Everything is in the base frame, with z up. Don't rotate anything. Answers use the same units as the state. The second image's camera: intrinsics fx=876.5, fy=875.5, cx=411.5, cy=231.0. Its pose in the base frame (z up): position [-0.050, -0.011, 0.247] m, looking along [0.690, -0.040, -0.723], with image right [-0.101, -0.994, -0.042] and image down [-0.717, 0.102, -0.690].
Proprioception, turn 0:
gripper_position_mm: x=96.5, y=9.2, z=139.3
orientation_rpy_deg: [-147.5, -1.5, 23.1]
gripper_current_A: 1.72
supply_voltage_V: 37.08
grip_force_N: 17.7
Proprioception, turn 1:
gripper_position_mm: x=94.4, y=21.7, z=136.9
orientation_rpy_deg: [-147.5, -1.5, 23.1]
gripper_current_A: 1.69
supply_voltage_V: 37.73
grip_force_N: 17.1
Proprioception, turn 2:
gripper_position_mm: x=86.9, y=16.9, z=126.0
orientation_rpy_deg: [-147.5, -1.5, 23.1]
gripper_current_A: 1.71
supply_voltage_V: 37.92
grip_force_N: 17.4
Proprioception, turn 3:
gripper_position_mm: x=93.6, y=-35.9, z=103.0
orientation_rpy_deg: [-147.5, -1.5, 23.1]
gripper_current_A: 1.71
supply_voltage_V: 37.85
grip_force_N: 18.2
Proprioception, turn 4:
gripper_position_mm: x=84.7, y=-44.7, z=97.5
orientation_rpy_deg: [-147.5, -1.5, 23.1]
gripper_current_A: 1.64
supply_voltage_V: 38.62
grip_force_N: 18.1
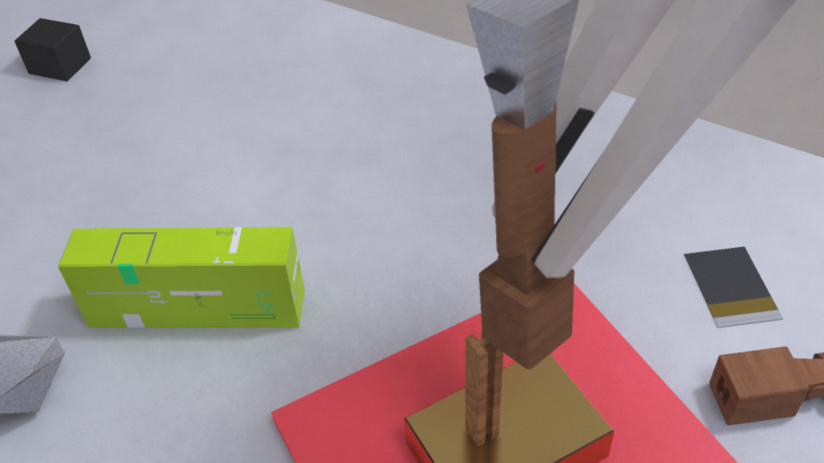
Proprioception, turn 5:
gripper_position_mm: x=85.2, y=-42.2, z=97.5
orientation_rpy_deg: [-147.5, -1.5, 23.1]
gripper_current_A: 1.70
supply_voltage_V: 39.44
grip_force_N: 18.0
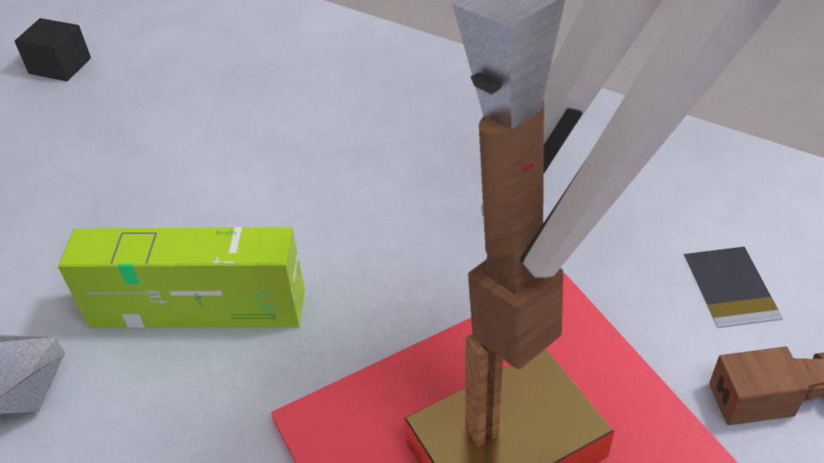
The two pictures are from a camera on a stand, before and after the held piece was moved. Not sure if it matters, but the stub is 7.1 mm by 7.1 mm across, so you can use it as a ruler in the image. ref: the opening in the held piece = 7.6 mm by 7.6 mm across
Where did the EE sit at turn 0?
x=96.5, y=9.2, z=139.3
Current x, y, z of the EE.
x=85.2, y=-42.2, z=97.5
